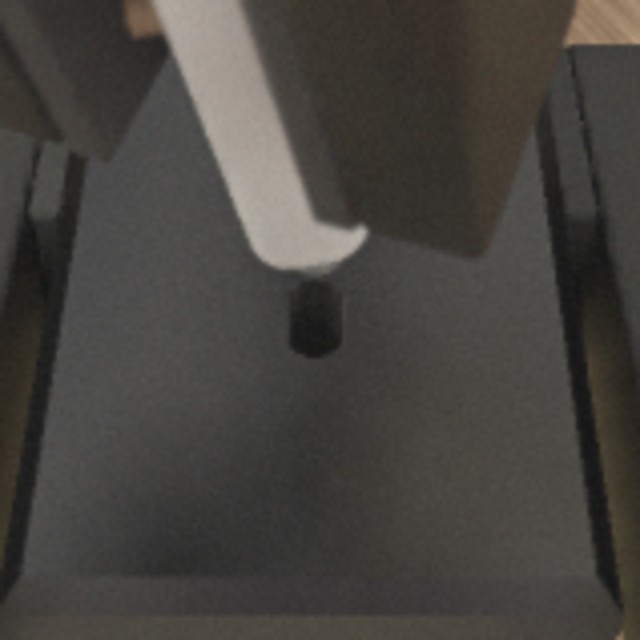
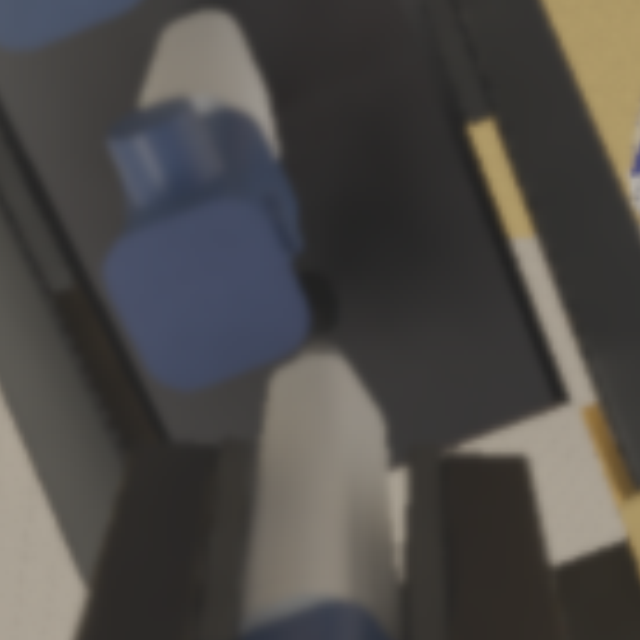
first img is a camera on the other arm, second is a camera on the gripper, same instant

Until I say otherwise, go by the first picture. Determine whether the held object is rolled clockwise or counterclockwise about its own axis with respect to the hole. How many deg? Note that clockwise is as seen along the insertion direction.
Counterclockwise, 7 degrees
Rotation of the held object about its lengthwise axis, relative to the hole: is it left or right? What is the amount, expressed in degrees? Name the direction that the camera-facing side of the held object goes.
Right, 7 degrees
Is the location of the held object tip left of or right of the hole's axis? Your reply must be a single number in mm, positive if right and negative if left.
0
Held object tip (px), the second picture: (327, 368)
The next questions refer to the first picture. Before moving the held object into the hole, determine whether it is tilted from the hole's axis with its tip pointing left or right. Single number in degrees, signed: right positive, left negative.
7
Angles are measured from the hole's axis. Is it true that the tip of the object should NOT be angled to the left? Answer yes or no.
no
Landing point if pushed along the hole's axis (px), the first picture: (316, 336)
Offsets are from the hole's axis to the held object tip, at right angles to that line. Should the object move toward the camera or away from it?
away
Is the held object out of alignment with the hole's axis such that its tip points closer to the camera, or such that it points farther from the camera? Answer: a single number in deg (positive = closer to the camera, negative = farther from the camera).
-8
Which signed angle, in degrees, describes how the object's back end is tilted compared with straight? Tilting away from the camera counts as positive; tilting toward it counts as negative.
-8°
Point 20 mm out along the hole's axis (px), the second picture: (325, 401)
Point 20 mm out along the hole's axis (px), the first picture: (312, 125)
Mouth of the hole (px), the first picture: (315, 318)
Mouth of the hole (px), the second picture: (314, 302)
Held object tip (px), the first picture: (315, 235)
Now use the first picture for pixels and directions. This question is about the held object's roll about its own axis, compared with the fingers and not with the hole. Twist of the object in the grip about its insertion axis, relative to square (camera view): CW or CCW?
CCW
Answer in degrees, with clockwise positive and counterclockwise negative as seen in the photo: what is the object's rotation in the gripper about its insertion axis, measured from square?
-30°
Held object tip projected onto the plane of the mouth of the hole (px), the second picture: (321, 316)
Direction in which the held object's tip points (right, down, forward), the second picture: [-0.01, -0.57, 0.82]
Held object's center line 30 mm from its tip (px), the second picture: (324, 612)
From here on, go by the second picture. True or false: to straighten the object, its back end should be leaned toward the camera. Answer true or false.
true
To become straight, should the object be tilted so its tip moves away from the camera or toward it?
It should be tilted so its tip moves away from the camera.
